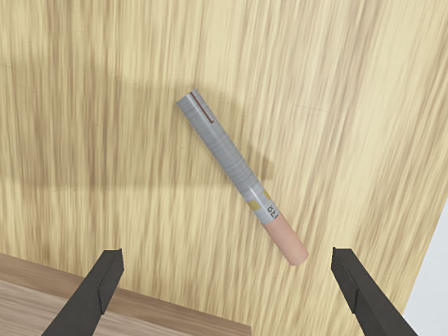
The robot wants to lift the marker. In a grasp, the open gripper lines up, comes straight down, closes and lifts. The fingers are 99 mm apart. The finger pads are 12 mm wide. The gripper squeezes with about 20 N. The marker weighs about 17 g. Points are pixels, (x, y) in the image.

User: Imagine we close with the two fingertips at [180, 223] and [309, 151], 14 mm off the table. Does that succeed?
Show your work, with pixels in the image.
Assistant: Way in: clear.
The fingers overlap it by 2 mm from their tips.
They meet a corner or a slope.
That's too steep for friction to hold.
Answer: No.
